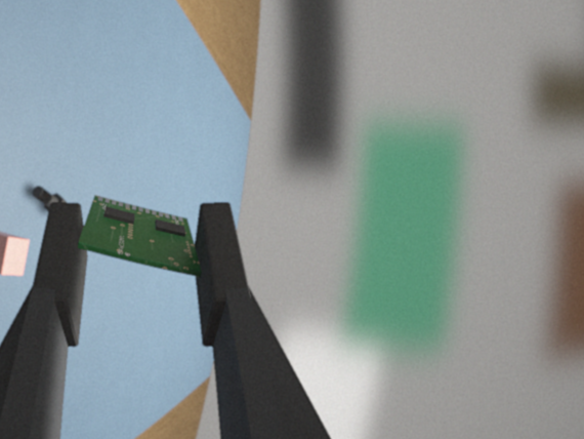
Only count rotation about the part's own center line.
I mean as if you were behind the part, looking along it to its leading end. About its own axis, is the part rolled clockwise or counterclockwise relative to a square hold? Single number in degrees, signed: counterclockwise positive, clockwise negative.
-15
